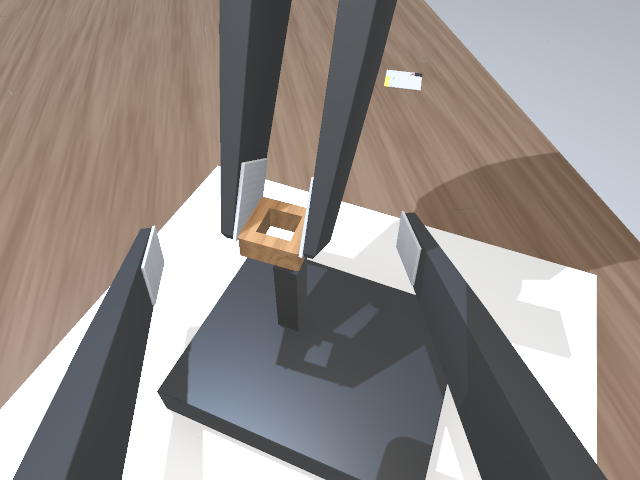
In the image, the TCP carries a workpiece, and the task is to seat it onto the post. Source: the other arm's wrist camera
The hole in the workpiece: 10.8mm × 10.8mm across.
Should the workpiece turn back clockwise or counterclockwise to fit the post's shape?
clockwise
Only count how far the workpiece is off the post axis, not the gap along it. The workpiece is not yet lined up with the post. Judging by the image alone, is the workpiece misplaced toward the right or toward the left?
Toward the left
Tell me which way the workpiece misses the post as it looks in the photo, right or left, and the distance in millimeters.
Left, 3.0 millimeters
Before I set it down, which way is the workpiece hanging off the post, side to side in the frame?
Left
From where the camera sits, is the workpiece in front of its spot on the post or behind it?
in front
